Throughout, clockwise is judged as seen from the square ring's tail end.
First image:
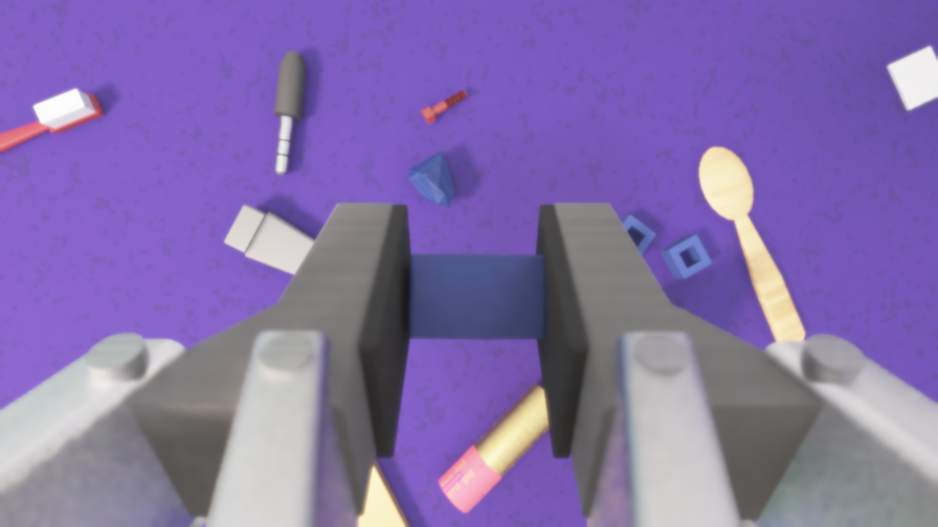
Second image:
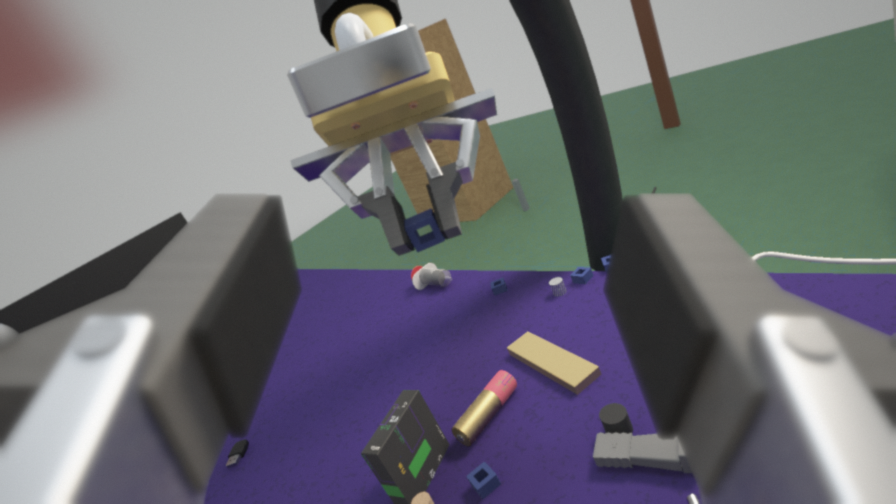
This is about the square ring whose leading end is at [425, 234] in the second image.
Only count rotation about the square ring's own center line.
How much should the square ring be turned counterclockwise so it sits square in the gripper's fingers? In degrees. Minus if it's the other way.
5
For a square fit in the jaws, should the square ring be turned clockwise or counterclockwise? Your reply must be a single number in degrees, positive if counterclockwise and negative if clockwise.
5
